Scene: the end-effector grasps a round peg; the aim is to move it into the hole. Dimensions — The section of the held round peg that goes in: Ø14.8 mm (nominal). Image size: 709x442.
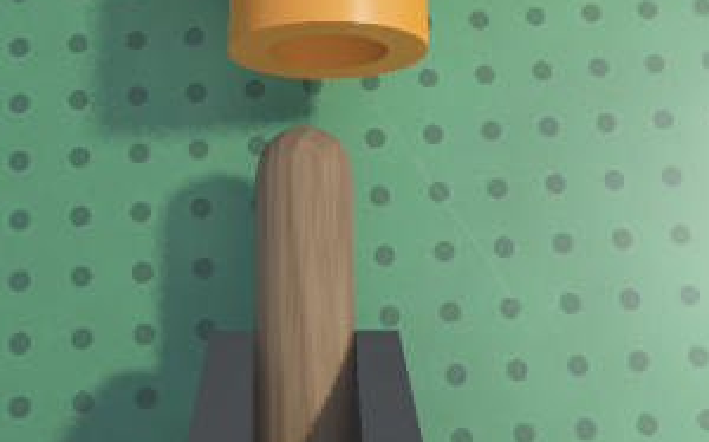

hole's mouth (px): (328, 52)
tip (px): (304, 128)
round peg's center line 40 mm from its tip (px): (304, 396)
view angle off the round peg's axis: 76.9°
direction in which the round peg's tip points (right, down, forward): [-0.01, -0.96, 0.26]
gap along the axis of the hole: 9.7 mm
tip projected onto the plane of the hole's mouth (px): (303, 67)
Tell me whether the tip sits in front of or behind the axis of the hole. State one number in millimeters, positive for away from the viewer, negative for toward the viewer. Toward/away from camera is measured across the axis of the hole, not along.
8.2
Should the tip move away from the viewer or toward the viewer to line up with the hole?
toward
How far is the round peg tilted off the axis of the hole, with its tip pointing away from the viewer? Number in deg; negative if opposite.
0.0
